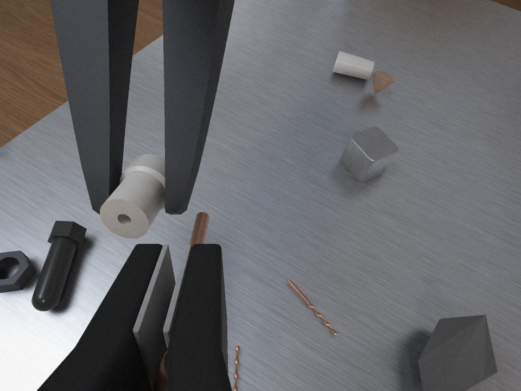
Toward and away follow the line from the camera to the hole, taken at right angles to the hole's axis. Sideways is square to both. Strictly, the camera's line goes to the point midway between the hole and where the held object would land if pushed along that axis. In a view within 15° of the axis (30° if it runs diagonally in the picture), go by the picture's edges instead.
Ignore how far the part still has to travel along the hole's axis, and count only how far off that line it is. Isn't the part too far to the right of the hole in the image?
Yes
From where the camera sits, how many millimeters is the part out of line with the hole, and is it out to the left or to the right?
18 mm, to the right
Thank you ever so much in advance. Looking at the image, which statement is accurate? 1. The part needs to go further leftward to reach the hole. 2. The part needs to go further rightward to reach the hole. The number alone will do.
1
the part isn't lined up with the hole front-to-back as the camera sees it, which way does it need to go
back, away from the camera
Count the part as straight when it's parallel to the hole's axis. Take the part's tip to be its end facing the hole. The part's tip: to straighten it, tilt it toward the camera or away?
Toward, by 5.2°.
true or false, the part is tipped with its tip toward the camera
false
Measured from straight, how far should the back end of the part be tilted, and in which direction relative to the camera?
5.2°, away from the camera
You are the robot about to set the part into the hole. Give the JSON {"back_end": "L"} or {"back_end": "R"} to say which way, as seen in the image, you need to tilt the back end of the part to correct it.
{"back_end": "L"}
